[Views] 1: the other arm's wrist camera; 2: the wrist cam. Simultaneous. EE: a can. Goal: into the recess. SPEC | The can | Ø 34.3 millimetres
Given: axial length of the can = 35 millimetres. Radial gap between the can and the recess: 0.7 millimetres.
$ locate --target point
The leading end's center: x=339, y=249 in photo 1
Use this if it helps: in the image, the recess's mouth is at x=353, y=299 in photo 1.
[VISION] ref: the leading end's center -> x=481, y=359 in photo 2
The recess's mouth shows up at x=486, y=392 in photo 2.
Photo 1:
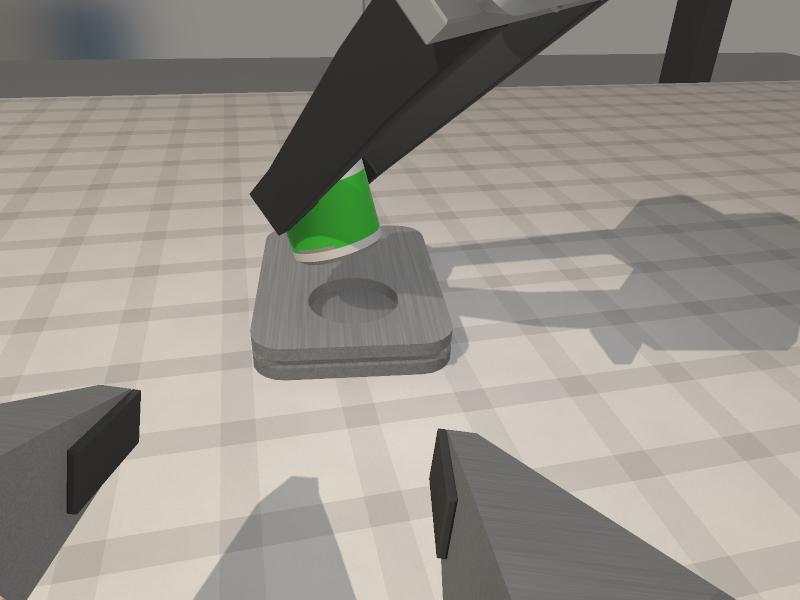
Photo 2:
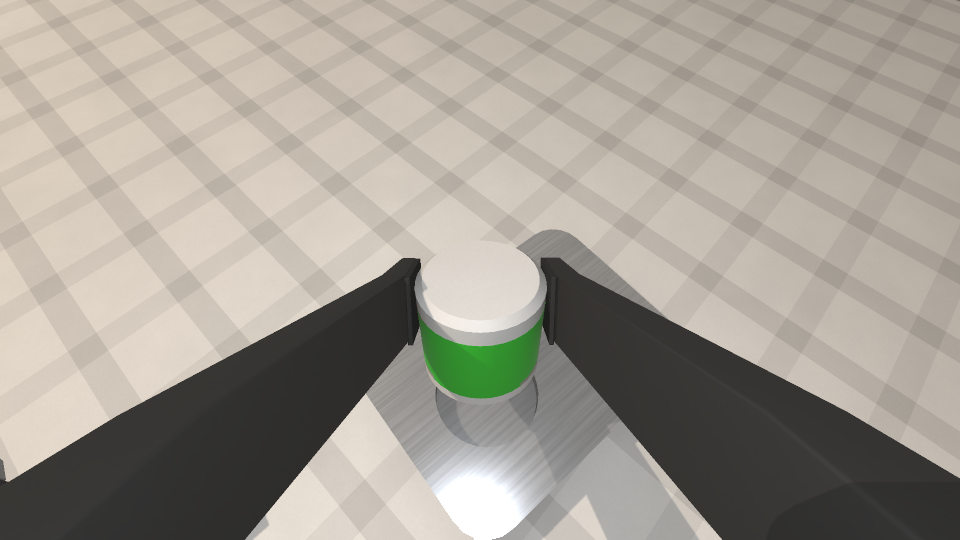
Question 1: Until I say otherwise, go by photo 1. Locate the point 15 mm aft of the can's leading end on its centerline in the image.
x=328, y=212

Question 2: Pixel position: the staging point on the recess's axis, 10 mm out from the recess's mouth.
x=353, y=277

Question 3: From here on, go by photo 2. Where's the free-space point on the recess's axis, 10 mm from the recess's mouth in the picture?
x=487, y=384

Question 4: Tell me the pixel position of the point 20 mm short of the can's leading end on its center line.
x=480, y=314

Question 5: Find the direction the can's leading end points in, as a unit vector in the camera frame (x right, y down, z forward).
[0.01, 0.75, 0.66]

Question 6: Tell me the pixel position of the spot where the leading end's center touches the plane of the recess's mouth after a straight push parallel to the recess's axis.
x=480, y=379

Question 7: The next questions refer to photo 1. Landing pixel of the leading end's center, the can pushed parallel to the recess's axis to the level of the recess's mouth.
x=340, y=298

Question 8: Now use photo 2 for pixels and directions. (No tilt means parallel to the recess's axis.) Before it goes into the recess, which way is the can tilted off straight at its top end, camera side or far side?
Far side

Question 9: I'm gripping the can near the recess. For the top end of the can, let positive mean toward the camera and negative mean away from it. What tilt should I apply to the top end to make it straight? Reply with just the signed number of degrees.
18

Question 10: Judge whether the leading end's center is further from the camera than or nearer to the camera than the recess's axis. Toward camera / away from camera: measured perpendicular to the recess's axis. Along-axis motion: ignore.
further

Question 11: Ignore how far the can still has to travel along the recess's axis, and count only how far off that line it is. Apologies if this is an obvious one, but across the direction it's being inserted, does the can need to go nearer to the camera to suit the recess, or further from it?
nearer

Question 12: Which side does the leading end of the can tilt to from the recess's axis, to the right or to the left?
right

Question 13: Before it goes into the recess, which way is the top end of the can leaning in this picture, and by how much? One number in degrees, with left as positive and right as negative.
2°

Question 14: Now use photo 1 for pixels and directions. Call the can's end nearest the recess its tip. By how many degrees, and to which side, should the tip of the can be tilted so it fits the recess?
15° to the left

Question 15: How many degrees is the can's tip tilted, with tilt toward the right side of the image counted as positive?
15°
